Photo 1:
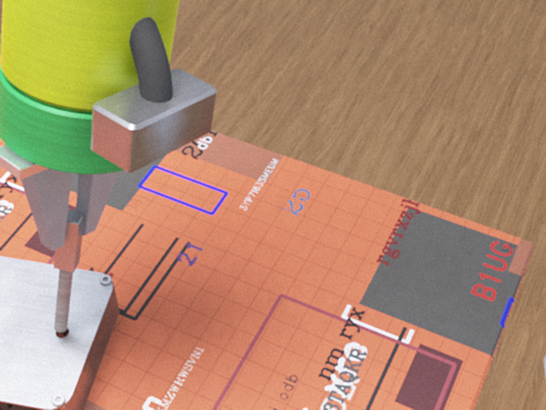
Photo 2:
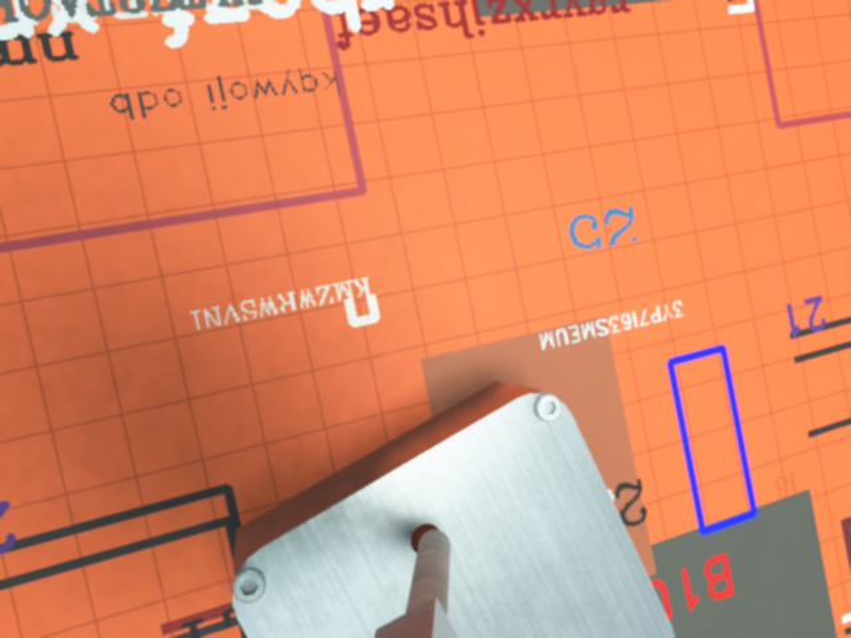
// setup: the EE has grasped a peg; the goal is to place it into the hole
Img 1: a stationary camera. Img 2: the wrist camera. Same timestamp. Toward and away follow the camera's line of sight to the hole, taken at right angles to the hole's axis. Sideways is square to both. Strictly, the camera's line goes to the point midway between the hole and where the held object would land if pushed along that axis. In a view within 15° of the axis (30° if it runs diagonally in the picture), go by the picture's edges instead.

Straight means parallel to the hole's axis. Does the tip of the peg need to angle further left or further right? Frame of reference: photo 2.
Further left
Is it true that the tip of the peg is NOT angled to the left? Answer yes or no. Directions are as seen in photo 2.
yes
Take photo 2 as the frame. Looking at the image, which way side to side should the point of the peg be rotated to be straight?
Left
